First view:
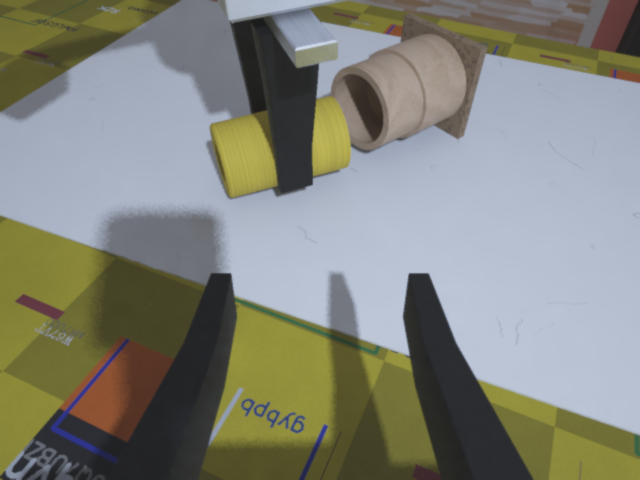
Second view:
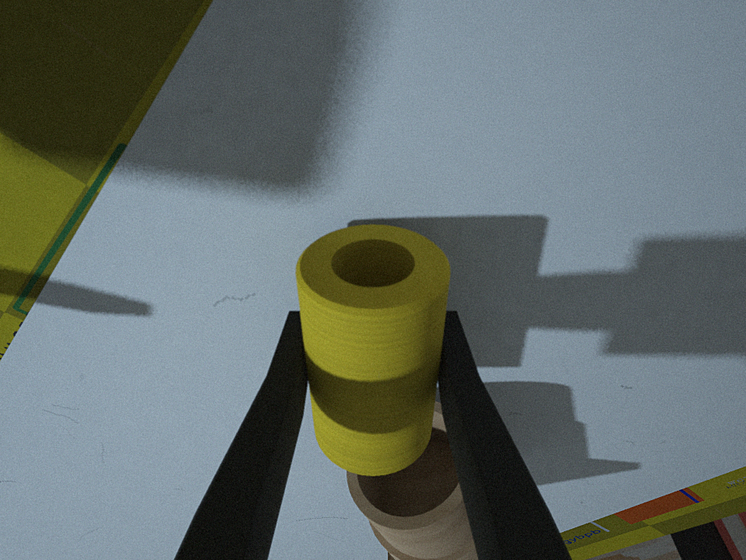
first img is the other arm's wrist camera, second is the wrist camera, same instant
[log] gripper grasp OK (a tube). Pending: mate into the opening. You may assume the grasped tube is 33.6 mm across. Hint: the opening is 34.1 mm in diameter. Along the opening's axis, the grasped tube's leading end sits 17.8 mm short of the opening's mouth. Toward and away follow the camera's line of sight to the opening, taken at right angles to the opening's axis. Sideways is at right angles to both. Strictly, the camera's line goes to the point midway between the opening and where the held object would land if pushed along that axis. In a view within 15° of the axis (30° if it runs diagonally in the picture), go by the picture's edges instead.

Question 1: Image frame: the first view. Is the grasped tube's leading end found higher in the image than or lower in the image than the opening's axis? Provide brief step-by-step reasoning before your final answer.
Tip at [337, 132], opening at [358, 109]
Gap along the axis ≈ 17.8 mm
Pushed straight in, it lands at [365, 120]
Its miss has a component of 12.3 px toward the bottom of the picture
Scale that way ≈ 2.12 px/mm
Offset = 12.3 / 2.12 = 5.8 mm
=> lower
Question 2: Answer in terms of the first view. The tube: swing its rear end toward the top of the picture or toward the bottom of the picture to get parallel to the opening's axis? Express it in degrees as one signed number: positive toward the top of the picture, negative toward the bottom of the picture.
-9
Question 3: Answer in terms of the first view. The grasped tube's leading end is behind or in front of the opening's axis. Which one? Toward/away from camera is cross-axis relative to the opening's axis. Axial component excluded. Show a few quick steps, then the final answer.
The first view: tip at [337, 132], opening at [358, 109]
The second view: tip at [372, 421], opening at [409, 458]
Let g be the gap along the axis, d the offset away from the first view's camera, and s the offset downward in the first view
s ≈ 5.8 mm
In the first view it looks 12.8 mm out along the axis: 0.79 g + 0.62 d - 0.01 s = 12.8
In the second view it looks -3.3 mm across the axis (right is positive): 0.97 d - 0.26 s = -3.3
Solving: g = 17.7 mm, d = -1.8 mm
=> in front
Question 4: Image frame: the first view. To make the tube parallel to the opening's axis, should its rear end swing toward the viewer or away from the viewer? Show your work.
If it were straight, the tube would be seen about 55° from end-on
It's seen about 73° from end-on
Its rear end leans 73 - 55 = 18° away from the viewer, so its tip points toward the viewer
=> toward
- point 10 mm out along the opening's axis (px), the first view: [342, 116]
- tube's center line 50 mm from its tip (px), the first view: [232, 158]
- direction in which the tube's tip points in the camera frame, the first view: [0.94, -0.27, 0.21]
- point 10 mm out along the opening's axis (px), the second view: [399, 441]
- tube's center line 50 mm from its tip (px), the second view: [372, 282]
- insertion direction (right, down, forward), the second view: [0.34, 0.70, 0.63]
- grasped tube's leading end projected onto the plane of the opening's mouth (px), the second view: [392, 451]
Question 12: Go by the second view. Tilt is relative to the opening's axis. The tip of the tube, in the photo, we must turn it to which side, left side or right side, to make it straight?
right
